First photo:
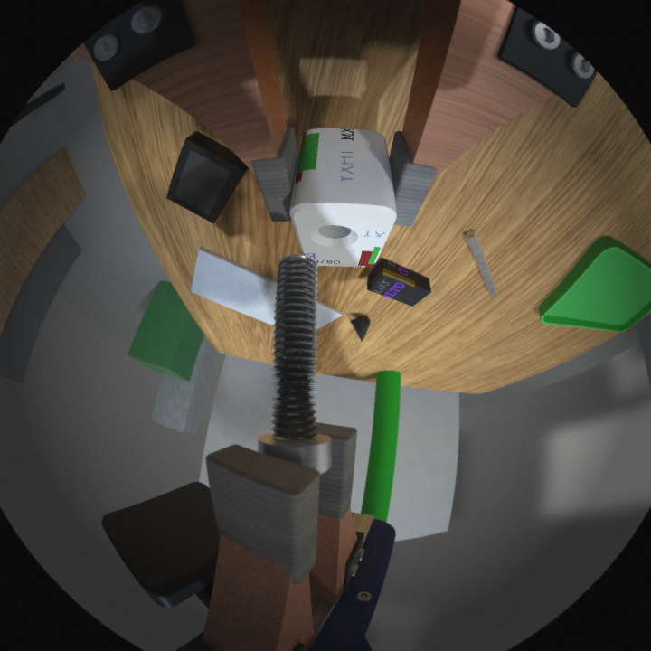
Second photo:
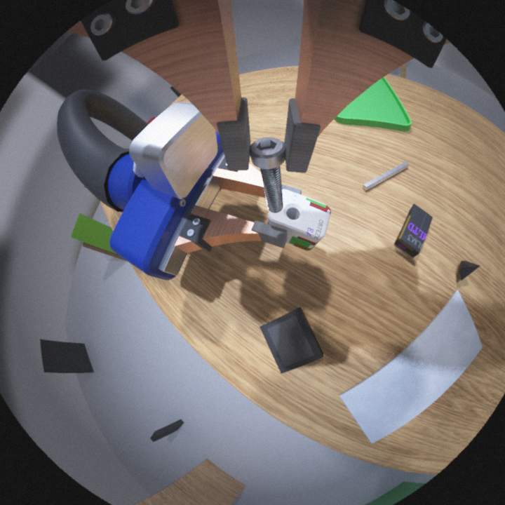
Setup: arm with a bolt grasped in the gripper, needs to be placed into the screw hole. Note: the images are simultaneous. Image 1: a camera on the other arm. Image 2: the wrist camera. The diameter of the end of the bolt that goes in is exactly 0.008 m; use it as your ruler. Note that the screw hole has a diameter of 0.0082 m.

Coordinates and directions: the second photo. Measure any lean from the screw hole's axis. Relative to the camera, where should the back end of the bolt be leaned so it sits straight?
Toward the camera
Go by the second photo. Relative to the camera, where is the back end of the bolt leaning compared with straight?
Away from the camera
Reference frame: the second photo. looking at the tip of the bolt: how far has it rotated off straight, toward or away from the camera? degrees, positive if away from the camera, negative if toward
-4°
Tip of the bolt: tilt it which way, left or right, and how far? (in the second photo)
9° to the left
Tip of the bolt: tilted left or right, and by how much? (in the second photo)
Right by 9°
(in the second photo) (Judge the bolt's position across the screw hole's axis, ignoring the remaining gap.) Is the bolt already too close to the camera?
Yes
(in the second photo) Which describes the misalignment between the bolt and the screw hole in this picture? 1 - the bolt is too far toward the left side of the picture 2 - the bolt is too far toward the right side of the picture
1
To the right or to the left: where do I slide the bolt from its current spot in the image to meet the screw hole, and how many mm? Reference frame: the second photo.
To the right, 10.0 mm
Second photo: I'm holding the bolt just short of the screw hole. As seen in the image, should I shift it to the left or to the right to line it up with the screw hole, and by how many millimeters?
To the right, 10.0 mm
